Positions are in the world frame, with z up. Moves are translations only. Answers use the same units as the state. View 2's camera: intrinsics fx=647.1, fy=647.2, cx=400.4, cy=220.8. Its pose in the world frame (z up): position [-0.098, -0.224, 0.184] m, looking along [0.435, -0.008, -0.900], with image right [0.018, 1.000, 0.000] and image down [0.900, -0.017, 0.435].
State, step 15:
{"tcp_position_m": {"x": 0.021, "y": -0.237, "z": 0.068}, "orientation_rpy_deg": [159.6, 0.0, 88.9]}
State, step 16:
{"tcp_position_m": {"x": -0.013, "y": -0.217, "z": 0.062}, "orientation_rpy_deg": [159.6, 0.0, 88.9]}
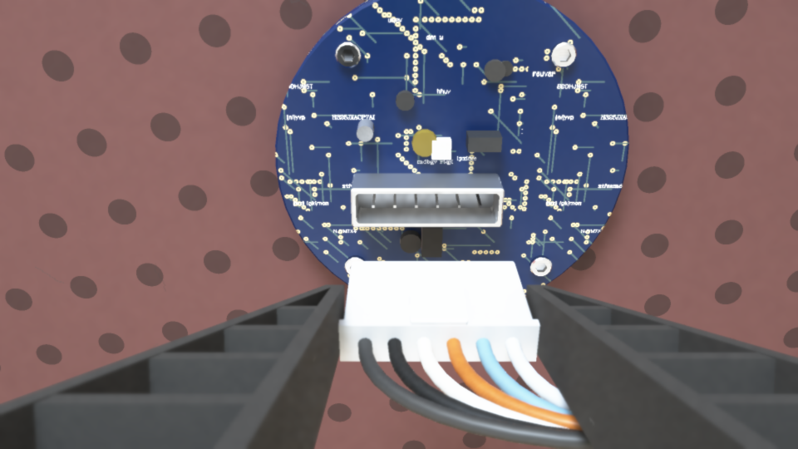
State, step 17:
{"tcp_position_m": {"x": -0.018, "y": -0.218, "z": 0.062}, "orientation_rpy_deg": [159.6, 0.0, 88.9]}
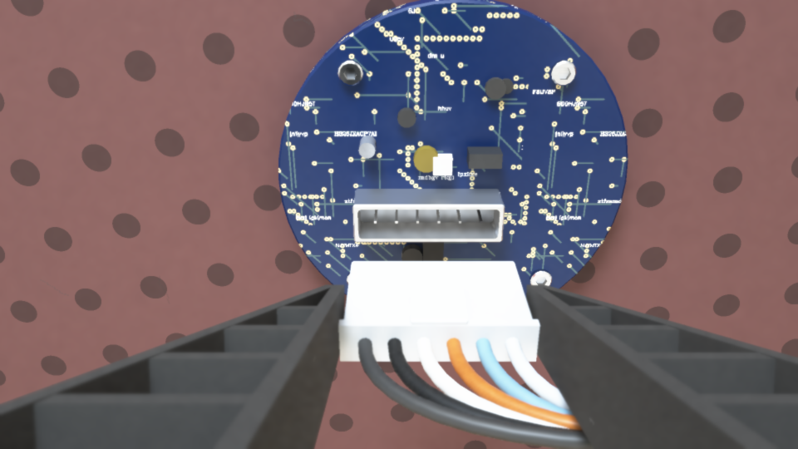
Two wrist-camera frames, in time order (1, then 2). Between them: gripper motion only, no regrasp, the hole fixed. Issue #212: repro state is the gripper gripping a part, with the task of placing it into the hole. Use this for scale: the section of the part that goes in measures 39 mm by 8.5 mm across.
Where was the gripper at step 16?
{"x": -0.013, "y": -0.217, "z": 0.062}
